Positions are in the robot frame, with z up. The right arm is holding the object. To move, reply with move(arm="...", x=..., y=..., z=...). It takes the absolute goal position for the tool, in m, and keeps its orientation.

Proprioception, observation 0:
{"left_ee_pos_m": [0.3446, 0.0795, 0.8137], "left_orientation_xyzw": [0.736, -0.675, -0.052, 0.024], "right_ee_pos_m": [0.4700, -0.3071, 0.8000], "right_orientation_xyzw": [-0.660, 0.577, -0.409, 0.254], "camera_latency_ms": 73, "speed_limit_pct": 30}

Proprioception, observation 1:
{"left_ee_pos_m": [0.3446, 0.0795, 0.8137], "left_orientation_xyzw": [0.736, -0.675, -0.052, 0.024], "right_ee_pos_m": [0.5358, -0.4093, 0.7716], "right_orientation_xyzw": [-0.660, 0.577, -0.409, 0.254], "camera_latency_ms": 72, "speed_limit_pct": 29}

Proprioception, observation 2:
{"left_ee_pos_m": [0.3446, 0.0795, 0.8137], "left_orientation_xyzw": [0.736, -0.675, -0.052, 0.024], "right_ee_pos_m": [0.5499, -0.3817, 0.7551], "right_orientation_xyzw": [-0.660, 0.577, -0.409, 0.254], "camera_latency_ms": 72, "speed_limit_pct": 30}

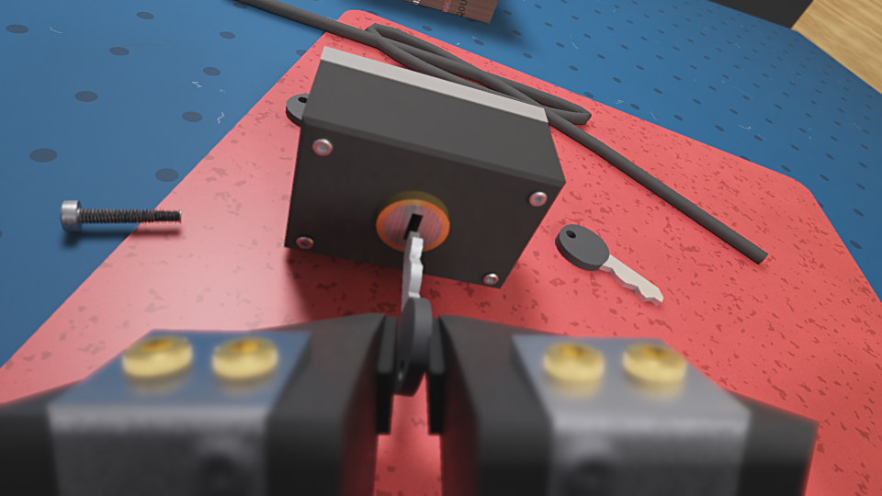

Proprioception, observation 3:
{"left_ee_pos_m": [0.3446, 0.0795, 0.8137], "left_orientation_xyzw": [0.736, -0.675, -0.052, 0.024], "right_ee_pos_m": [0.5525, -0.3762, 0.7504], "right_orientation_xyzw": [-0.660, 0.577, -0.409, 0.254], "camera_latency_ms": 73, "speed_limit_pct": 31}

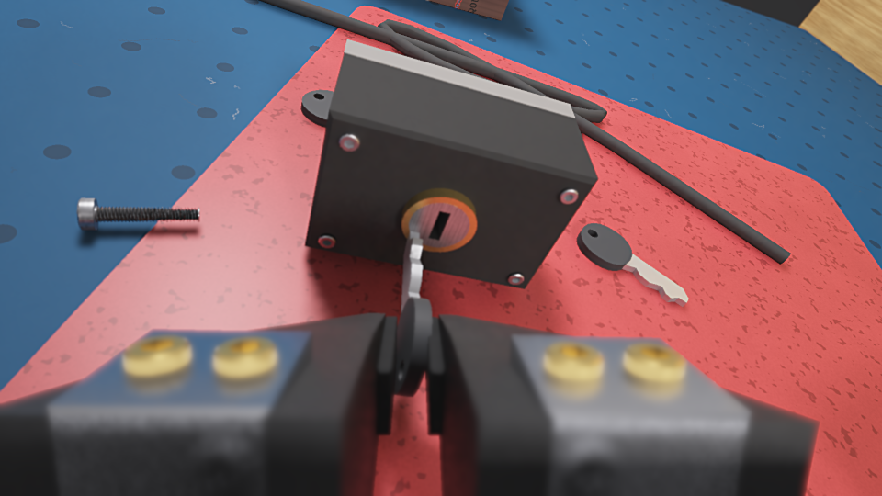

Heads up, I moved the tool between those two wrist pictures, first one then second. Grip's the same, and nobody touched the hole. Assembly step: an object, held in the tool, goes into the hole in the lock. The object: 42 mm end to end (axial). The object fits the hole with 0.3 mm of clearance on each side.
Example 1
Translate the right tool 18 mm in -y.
move(arm="right", x=0.5525, y=-0.3942, z=0.7504)

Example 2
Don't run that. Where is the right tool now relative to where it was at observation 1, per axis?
[0.0167, 0.0331, -0.0212]
